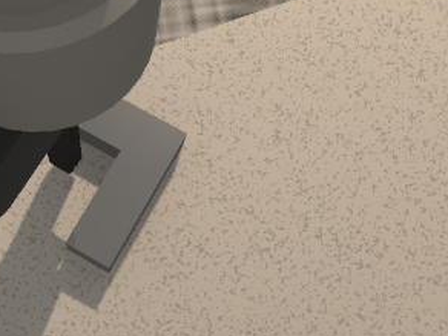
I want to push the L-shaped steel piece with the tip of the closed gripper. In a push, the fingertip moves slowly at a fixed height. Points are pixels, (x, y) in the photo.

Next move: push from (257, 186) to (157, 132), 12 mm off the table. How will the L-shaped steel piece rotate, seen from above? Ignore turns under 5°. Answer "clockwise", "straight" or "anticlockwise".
anticlockwise
